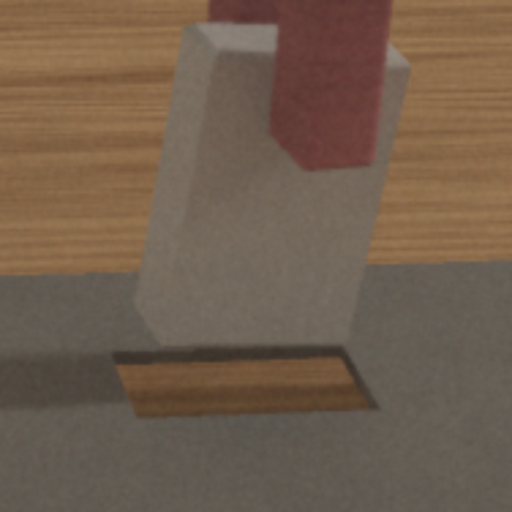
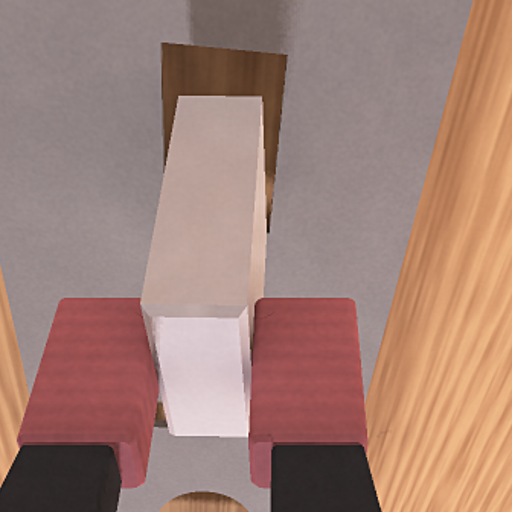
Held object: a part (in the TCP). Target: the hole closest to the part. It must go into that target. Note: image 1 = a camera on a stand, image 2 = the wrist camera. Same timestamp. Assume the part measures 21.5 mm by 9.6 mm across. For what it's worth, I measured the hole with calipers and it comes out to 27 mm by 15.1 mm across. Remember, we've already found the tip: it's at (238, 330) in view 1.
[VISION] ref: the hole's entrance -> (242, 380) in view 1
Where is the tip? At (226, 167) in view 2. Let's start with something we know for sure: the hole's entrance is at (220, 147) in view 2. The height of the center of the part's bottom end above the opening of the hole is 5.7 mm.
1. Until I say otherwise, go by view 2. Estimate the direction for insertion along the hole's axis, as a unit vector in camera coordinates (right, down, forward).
[0.00, -0.73, 0.68]
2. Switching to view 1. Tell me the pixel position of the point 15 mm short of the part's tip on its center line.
(263, 206)
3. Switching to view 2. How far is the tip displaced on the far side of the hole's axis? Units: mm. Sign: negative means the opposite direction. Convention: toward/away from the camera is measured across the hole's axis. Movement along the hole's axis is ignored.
-0.9
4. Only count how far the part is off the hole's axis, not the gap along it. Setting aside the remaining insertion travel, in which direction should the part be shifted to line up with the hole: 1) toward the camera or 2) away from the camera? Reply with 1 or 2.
2
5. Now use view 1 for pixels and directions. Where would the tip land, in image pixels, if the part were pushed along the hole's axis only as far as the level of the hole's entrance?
(233, 375)
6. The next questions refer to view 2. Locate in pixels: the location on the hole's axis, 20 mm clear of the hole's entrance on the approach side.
(209, 242)
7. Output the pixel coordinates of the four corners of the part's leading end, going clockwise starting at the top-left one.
(187, 97), (255, 98), (260, 226), (202, 225)
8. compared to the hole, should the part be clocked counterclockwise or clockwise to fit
clockwise
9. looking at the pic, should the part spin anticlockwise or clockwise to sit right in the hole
clockwise
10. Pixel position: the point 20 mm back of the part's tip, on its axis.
(214, 281)
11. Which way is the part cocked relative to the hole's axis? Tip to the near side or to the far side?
Near side
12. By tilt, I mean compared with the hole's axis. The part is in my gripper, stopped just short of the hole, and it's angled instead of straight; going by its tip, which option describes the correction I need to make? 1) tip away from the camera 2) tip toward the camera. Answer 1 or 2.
1
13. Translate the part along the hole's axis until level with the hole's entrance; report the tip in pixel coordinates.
(229, 142)
